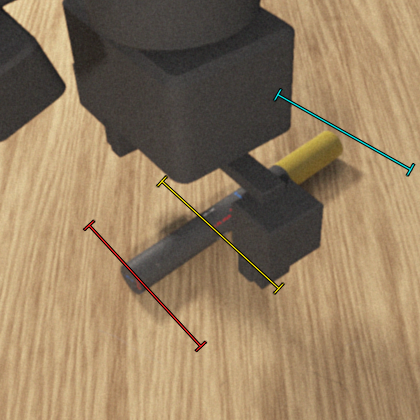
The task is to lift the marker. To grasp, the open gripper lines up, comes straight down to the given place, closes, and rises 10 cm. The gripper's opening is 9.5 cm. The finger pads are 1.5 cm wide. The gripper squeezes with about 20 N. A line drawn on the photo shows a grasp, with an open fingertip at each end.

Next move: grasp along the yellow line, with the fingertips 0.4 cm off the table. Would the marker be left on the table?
No.
